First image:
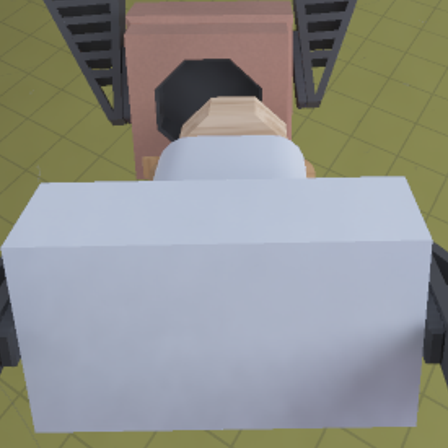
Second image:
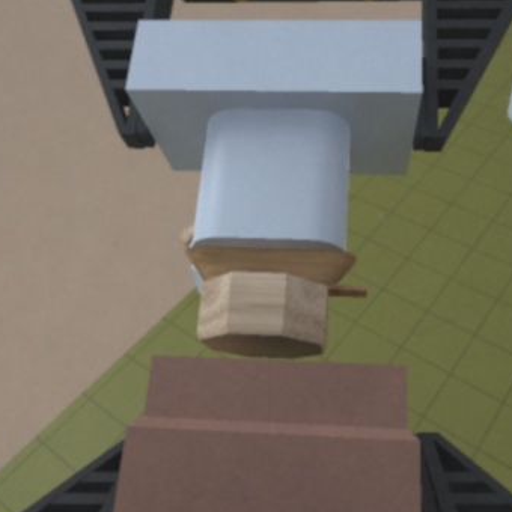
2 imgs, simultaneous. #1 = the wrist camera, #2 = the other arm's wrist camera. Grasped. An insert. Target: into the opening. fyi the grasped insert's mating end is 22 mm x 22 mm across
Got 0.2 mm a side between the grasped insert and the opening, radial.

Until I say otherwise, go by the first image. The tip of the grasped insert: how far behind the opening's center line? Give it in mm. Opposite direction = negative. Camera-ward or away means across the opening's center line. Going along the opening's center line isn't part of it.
4.2
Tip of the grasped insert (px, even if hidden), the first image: (235, 141)
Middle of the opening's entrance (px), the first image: (209, 109)
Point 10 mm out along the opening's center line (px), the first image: (205, 128)
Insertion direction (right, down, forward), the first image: [0.00, -0.34, 0.94]
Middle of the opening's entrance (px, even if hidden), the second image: (290, 379)
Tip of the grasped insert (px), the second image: (263, 347)
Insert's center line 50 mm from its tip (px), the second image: (283, 106)
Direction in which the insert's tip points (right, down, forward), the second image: [-0.05, 0.94, -0.34]
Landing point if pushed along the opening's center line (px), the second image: (260, 382)
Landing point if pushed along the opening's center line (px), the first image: (235, 129)
